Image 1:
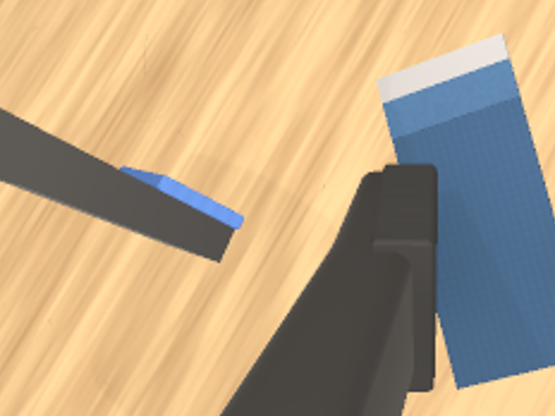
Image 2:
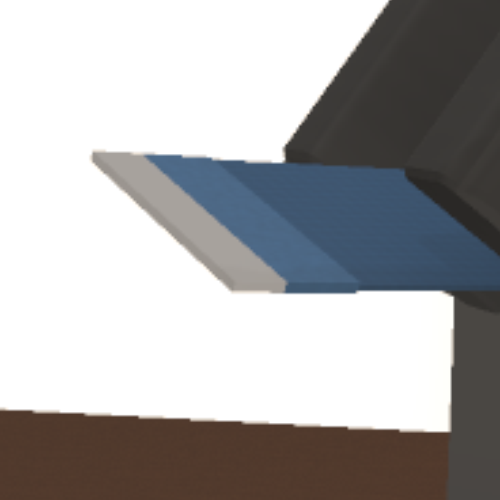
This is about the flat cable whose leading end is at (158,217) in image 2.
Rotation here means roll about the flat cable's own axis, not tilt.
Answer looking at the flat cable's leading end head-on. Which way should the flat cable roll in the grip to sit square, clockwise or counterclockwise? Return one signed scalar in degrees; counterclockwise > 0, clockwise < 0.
+19

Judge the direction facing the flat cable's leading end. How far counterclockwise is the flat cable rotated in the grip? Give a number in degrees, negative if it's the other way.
-19
